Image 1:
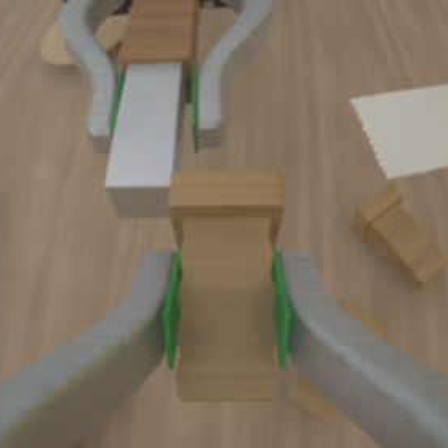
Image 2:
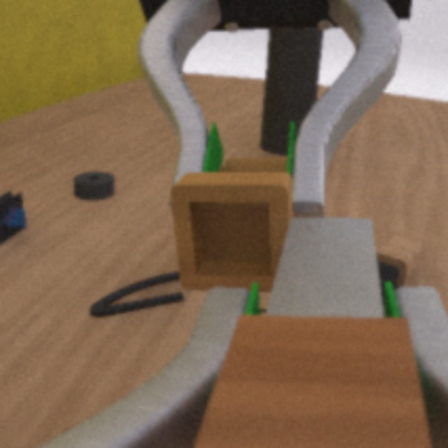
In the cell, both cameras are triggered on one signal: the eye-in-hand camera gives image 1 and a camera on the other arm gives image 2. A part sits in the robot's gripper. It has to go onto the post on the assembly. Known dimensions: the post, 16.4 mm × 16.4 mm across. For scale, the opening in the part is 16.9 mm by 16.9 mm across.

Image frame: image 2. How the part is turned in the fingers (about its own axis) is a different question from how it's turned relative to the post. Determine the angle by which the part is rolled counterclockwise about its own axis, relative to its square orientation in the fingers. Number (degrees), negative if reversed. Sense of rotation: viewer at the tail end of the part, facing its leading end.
0

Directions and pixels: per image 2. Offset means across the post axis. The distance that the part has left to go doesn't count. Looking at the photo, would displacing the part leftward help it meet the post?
No

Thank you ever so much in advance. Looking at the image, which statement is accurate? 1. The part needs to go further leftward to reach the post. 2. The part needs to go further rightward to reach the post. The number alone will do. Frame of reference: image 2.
2
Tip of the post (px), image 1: (143, 203)
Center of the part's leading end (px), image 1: (226, 197)
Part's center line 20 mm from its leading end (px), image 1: (226, 274)
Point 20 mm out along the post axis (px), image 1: (136, 277)
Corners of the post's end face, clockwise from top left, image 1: (104, 186), (171, 185), (178, 218), (119, 218)
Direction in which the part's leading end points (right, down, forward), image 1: [0.01, -0.87, 0.50]
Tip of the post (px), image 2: (331, 254)
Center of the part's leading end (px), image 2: (231, 240)
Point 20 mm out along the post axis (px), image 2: (333, 221)
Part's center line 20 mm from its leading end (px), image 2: (246, 209)
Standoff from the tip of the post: 0.1 mm
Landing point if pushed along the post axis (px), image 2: (230, 240)
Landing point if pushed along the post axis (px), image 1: (226, 196)
